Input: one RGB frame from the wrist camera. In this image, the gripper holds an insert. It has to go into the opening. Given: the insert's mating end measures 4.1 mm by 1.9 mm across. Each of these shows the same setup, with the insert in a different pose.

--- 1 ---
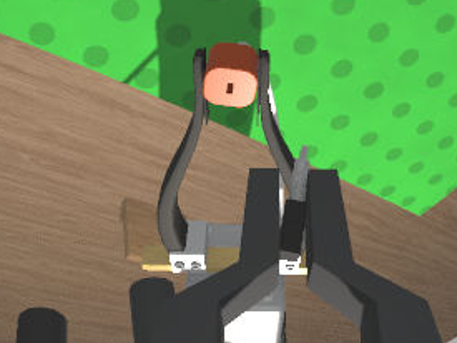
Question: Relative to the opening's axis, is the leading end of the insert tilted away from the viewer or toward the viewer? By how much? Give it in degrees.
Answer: toward, 9°
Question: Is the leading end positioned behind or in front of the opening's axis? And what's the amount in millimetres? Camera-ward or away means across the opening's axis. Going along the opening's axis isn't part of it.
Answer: behind, 4.7 mm
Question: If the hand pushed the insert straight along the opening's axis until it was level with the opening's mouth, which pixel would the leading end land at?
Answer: (300, 100)
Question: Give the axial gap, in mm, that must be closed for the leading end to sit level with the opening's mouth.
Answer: 24.3 mm

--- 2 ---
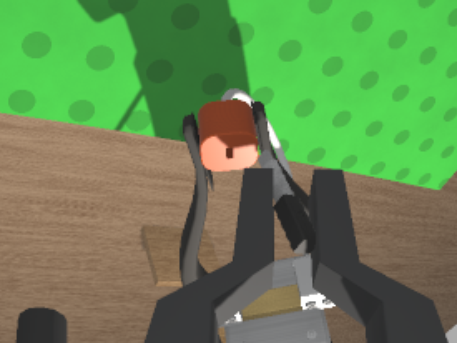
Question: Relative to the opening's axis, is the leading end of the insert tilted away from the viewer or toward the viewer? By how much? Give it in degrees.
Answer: toward, 1°
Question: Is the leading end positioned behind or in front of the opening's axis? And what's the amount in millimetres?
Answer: behind, 1.4 mm
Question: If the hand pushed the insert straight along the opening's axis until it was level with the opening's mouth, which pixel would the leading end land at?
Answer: (262, 151)
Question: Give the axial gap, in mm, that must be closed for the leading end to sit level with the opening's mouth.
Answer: 1.6 mm

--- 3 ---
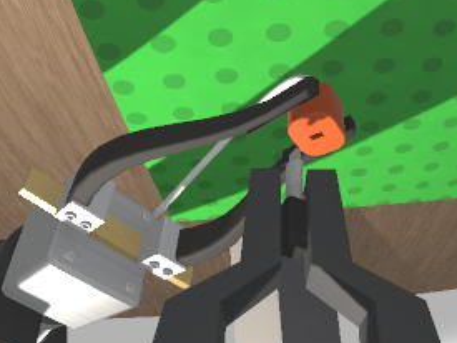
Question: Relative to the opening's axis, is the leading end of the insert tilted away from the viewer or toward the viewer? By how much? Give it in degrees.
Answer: 0°
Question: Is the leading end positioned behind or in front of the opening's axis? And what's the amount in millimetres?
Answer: in front, 1.1 mm
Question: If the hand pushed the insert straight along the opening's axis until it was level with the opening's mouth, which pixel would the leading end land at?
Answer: (295, 133)
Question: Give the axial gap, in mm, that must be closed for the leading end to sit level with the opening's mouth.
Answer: 8.4 mm

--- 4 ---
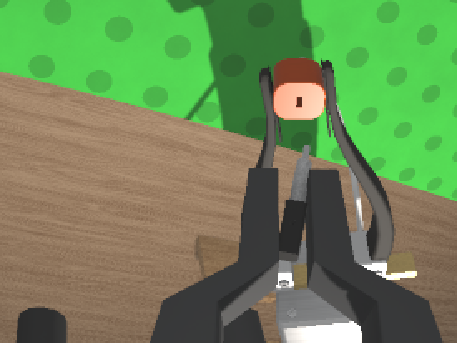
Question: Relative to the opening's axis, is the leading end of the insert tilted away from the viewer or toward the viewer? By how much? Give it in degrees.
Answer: toward, 13°
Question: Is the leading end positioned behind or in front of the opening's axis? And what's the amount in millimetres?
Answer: in front, 0.2 mm
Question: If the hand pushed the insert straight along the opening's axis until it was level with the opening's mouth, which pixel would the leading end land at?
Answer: (302, 101)
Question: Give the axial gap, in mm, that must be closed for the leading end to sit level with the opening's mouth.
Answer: 25.0 mm
